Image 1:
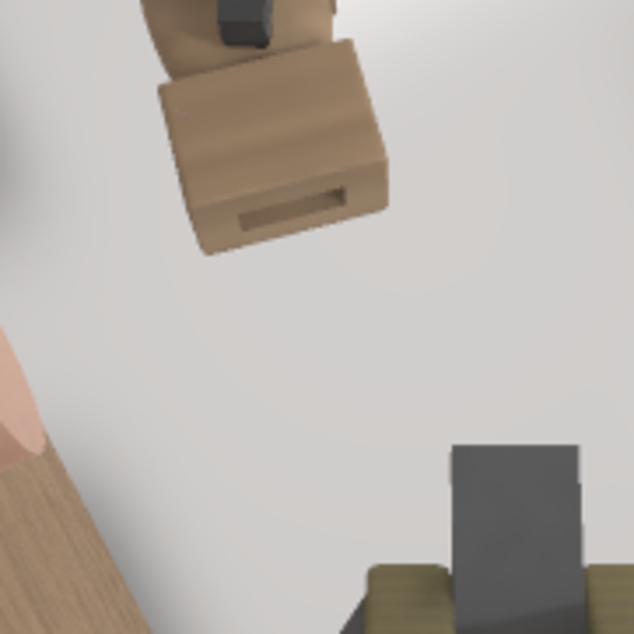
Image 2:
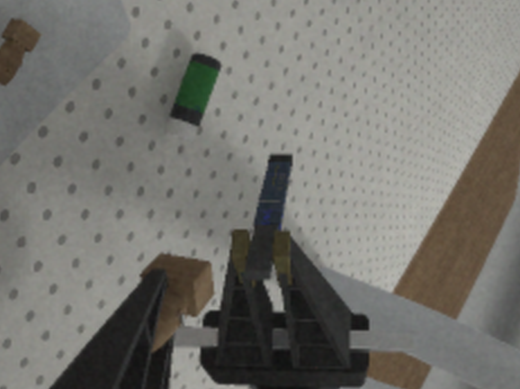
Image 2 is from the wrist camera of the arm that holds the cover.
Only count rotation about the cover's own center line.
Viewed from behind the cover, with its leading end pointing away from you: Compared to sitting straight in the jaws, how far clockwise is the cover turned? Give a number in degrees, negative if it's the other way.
0
